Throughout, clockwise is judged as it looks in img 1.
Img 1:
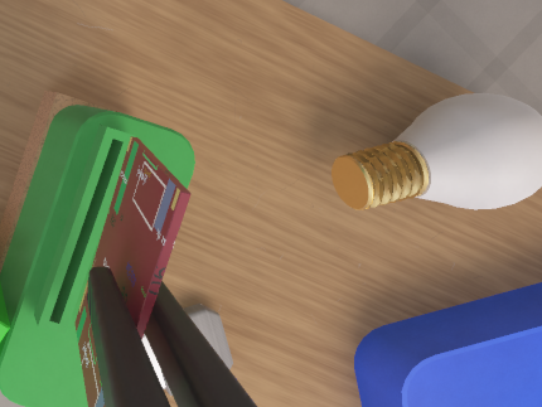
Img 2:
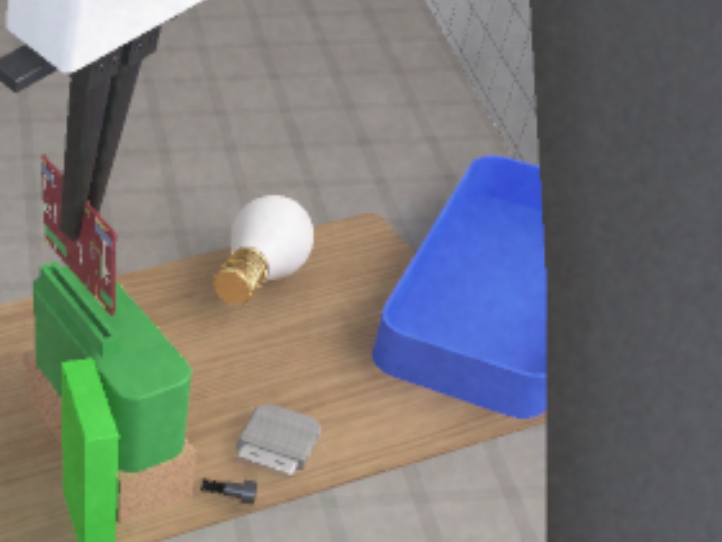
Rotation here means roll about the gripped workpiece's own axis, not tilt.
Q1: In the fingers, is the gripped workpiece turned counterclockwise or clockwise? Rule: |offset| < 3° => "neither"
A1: clockwise
